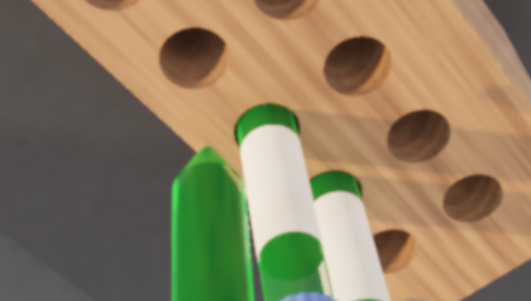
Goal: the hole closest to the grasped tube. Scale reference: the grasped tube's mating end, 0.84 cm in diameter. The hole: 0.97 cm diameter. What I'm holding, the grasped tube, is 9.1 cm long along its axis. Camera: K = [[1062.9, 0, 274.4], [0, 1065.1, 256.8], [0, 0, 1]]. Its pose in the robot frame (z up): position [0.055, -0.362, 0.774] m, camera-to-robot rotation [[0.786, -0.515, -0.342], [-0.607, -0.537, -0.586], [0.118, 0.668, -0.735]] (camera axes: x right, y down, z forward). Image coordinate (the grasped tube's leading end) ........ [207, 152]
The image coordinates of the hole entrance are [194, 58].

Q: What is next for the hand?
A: Tilt the grasped tube's back end 3° right, pivoting on its tip. Then guide it straight in.
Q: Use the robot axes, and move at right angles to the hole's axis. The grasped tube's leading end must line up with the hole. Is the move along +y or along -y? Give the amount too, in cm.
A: +y, 0.01 cm
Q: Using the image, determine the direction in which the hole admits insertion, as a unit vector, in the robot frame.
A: [0.00, 0.00, -1.00]
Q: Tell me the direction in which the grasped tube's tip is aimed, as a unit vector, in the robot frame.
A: [0.03, -0.04, -1.00]
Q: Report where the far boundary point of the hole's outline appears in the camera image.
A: [198, 89]
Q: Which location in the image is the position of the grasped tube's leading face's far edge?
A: [208, 159]
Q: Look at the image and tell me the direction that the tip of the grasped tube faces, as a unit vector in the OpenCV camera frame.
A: [-0.07, -0.66, 0.75]
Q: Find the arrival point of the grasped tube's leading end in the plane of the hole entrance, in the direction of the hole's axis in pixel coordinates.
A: [196, 57]
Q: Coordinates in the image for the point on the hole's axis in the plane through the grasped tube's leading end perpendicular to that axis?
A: [205, 153]
